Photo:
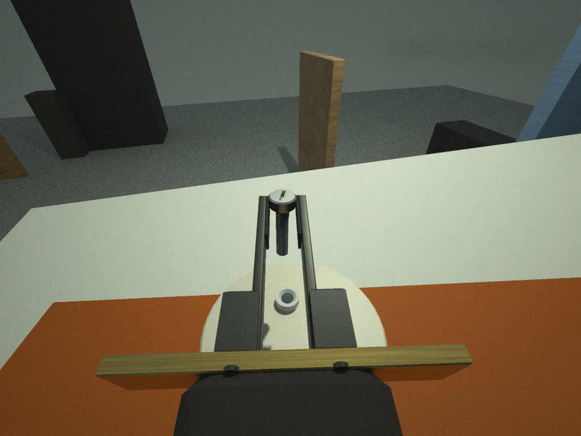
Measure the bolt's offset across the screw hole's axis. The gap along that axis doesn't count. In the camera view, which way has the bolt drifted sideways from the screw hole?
To the left
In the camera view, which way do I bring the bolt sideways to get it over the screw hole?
To the right
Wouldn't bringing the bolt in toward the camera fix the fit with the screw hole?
Yes
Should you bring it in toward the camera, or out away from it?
In toward the camera
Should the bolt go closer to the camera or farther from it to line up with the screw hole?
Closer
